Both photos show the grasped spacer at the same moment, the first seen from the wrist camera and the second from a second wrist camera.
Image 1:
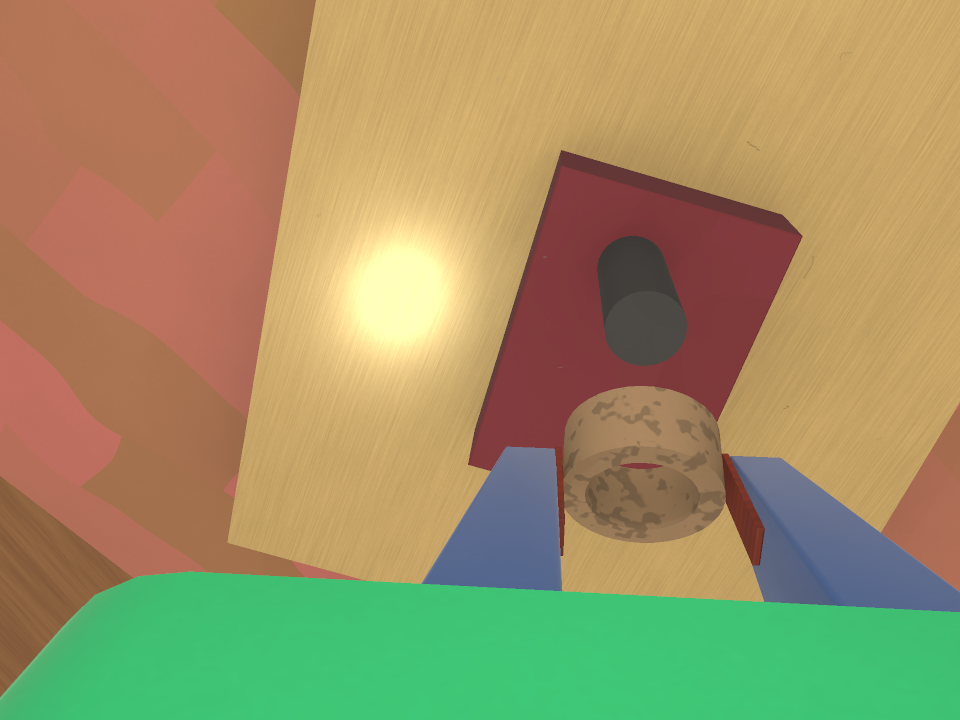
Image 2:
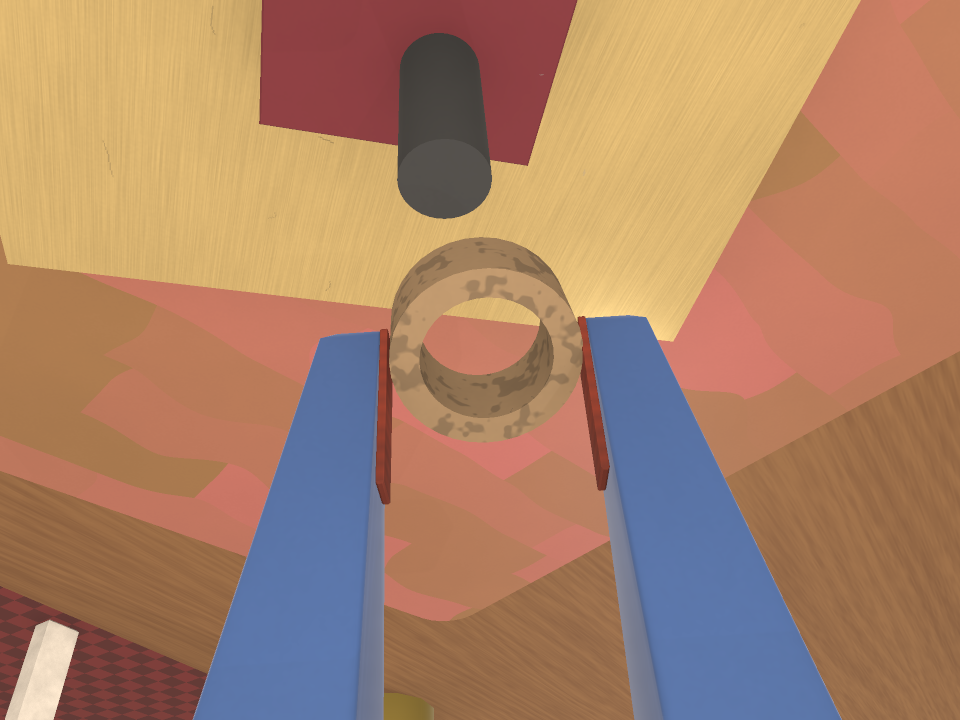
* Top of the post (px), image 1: (645, 329)
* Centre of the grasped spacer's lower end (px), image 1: (640, 436)
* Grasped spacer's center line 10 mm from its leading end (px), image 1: (641, 496)
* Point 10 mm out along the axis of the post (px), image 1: (651, 353)
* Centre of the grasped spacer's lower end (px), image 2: (479, 321)
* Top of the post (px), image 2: (444, 180)
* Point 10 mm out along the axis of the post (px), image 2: (446, 222)
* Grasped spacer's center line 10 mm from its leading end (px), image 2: (486, 358)
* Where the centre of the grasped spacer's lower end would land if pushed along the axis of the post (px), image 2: (467, 164)
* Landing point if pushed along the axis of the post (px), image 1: (624, 341)
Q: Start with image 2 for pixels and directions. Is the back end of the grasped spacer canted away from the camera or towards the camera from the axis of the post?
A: Towards
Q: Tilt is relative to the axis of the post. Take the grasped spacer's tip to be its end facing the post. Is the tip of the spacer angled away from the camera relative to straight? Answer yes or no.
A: yes
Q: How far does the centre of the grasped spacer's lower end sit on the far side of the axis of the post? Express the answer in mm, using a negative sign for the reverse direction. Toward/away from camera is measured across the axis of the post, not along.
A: -2.6
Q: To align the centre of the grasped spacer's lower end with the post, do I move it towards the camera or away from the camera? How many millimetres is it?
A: Away, 2.6 mm
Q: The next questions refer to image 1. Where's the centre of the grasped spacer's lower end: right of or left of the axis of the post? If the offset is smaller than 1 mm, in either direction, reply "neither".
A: Left
